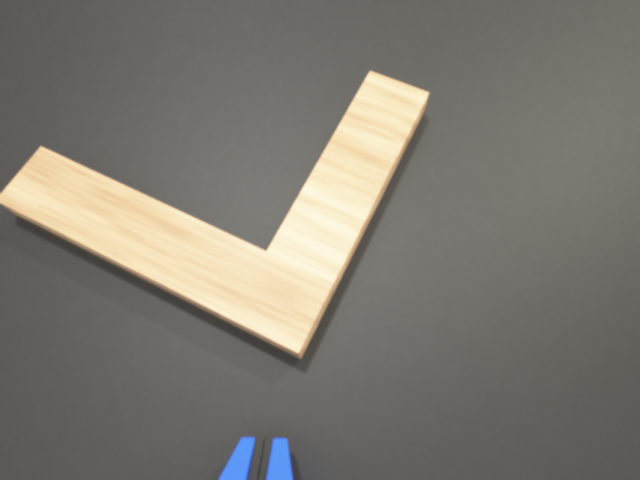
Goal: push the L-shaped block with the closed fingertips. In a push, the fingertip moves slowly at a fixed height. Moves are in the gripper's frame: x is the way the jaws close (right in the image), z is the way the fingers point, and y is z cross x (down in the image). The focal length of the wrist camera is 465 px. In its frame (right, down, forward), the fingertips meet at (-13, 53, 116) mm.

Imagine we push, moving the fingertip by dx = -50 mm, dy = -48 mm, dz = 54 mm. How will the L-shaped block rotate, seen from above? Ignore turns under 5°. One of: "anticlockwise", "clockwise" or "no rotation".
clockwise

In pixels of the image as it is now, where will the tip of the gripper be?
(122, 192)

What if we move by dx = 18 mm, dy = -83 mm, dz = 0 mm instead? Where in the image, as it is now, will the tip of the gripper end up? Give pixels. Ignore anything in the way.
(347, 109)

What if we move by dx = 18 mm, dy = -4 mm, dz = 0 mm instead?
(337, 442)
